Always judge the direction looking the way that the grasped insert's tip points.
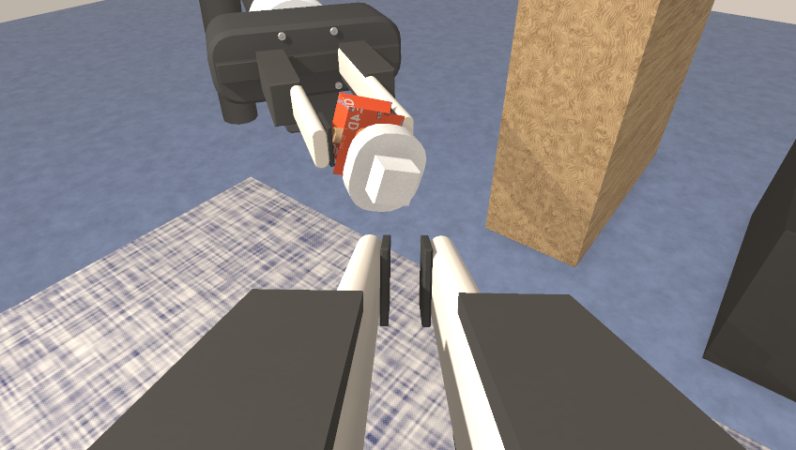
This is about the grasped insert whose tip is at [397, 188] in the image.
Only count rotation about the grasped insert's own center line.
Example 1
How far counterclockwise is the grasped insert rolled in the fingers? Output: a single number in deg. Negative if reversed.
18
